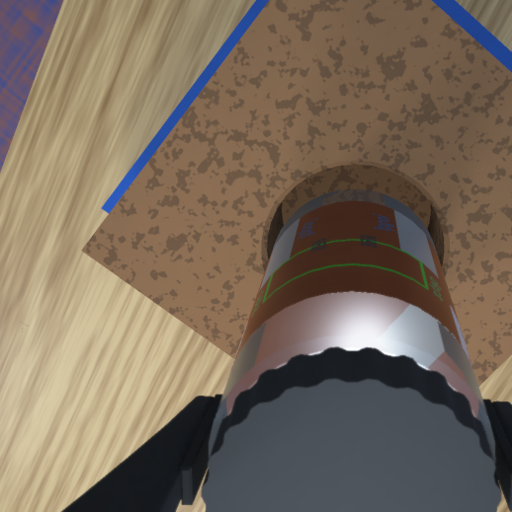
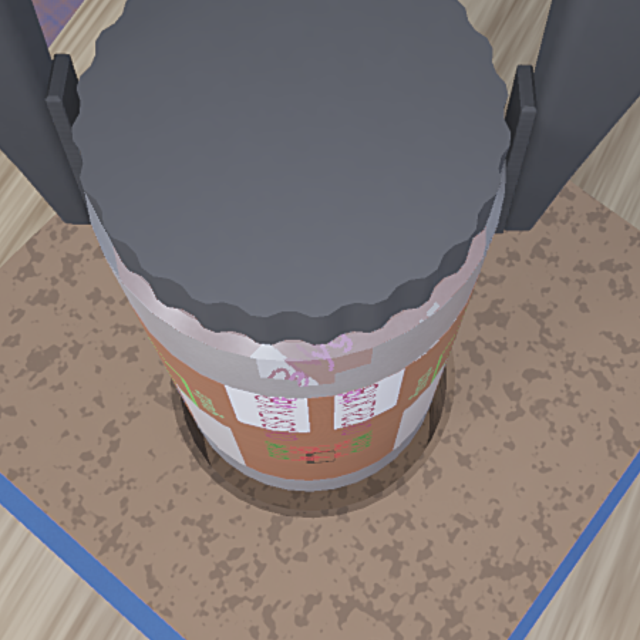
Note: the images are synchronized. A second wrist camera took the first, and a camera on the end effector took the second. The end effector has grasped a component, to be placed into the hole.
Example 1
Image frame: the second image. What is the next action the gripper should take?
It's lined up and straight, so guide it straight in.
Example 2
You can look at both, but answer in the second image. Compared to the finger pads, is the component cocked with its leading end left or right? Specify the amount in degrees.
0 deg
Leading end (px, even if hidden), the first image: [354, 267]
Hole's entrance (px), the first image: [355, 252]
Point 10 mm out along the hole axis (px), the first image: [355, 262]
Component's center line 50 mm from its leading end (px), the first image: [353, 328]
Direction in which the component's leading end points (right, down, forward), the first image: [0.01, -0.32, 0.95]
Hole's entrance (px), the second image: [314, 372]
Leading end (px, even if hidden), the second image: [311, 366]
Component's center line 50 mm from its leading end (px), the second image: [307, 299]
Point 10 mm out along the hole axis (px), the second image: [313, 361]
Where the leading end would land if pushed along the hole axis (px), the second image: [312, 378]
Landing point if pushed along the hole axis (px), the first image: [354, 256]
